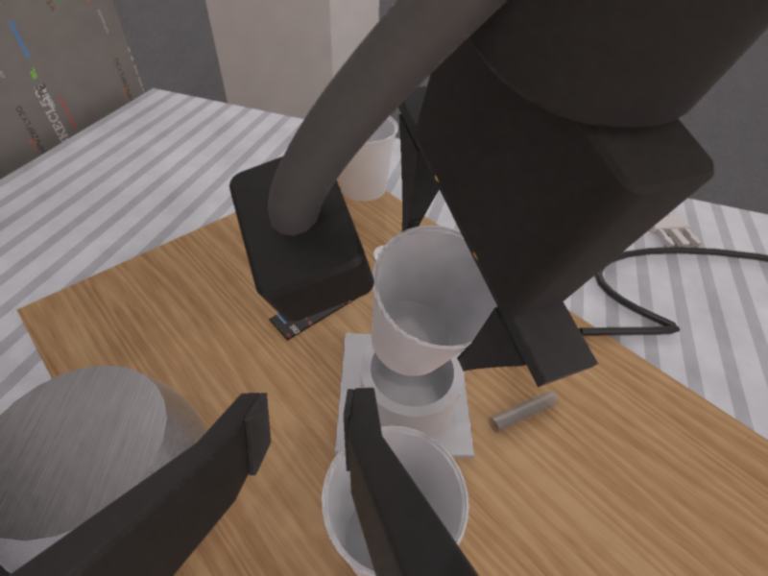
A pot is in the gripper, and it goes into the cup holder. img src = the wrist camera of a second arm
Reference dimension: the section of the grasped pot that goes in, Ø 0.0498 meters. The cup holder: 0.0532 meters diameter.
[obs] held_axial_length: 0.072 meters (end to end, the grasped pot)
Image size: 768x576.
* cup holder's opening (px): (412, 368)
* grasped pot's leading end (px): (410, 336)
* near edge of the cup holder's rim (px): (406, 405)
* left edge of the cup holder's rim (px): (371, 361)
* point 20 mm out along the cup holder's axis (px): (415, 350)
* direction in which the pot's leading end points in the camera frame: [-0.15, 0.45, 0.88]
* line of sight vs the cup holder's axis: 33°
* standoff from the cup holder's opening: 18.0 mm
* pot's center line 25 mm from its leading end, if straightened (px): (414, 310)
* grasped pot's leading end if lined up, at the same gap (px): (415, 352)
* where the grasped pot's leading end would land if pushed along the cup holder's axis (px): (408, 353)

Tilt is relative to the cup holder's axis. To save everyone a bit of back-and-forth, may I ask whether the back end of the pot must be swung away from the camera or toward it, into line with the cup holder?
Away

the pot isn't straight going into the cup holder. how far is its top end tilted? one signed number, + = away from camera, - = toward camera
-14°

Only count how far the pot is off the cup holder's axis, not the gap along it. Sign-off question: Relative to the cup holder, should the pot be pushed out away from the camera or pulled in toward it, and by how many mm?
In toward the camera, 10.8 mm

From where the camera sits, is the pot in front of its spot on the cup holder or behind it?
behind

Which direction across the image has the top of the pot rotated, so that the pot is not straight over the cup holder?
Right

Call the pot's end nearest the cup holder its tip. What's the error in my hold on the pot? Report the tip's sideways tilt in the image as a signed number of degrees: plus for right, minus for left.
-9°
